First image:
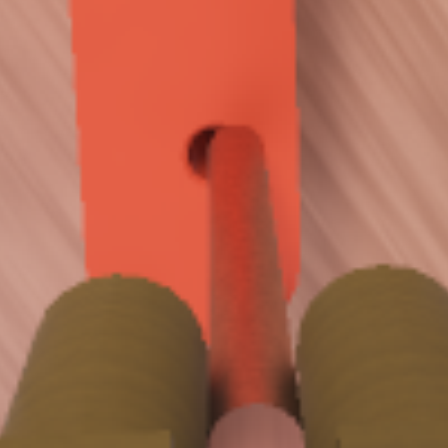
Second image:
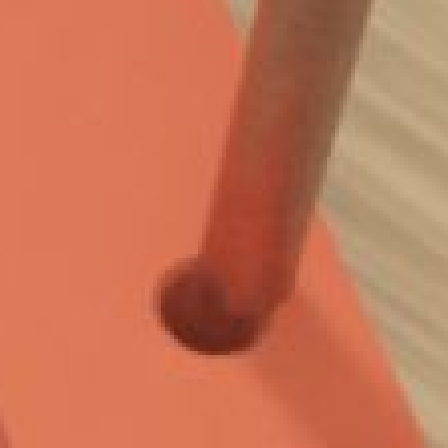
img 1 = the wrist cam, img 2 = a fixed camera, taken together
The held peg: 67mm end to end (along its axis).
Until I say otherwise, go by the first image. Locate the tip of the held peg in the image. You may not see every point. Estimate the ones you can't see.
(236, 151)
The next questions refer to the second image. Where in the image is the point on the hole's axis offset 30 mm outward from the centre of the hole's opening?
(270, 46)
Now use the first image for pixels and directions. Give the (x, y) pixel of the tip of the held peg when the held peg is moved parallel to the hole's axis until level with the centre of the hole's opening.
(236, 147)
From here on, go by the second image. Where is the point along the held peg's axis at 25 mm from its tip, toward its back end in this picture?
(301, 54)
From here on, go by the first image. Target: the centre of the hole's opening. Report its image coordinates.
(216, 156)
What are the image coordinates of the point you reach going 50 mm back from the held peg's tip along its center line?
(248, 336)
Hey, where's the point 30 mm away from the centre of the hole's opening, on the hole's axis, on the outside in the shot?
(212, 250)
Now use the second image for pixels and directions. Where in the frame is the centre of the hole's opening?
(212, 306)
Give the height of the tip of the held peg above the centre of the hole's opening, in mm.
1.7 mm
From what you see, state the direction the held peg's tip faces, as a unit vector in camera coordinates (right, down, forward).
[-0.03, 0.58, 0.81]
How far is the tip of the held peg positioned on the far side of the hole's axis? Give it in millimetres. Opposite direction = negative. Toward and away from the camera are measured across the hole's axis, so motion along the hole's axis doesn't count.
2.2
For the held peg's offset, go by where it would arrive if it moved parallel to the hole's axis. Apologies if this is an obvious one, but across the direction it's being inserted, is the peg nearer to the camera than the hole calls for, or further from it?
further
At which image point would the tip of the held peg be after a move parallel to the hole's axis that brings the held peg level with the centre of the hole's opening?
(242, 285)
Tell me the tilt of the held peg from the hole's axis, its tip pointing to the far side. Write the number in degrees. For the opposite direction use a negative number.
-1
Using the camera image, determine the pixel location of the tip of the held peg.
(245, 272)
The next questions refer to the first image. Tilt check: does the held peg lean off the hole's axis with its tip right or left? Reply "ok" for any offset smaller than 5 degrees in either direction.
ok
